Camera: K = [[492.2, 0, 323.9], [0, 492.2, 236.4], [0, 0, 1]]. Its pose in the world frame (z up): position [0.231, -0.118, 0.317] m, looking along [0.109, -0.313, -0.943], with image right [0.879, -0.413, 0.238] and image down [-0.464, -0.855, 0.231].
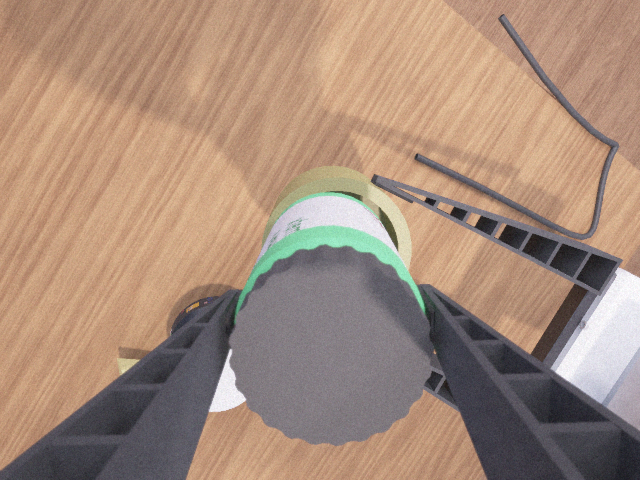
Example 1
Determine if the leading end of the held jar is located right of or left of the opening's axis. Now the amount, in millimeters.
left, 3.4 mm

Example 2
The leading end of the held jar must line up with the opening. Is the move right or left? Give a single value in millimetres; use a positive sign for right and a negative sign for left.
+3.4

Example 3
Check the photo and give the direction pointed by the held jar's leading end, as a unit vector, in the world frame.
[0.21, -0.10, -0.97]

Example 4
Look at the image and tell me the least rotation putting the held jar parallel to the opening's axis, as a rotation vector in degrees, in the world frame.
[1, 1, 0]

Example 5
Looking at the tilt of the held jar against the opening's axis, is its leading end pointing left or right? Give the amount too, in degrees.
right, 2 degrees

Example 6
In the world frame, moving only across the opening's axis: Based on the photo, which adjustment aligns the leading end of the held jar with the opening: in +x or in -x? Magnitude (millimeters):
+x, 2.1 mm

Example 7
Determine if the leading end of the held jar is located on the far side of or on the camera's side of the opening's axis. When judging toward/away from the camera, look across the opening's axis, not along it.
camera's side

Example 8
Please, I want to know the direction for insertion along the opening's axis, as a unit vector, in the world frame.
[0.19, -0.09, -0.98]

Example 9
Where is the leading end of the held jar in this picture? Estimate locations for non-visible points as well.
(328, 251)

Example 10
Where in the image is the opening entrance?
(336, 252)

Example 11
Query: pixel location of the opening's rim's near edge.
(326, 191)

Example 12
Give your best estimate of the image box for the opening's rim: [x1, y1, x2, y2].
[274, 191, 398, 310]

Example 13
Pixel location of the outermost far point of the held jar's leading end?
(336, 302)

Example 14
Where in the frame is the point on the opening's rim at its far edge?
(346, 310)

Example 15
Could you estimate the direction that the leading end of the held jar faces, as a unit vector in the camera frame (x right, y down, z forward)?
[0.00, -0.23, 0.97]

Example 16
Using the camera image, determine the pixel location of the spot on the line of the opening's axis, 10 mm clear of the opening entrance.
(337, 259)

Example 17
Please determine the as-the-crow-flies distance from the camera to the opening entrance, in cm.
21.1 cm

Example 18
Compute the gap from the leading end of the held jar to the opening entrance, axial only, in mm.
11.2 mm

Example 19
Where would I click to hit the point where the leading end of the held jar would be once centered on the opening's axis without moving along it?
(338, 259)

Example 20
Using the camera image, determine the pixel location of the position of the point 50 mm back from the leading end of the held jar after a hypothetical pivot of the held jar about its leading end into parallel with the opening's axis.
(333, 294)

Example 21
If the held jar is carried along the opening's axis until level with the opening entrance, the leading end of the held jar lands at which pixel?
(327, 244)
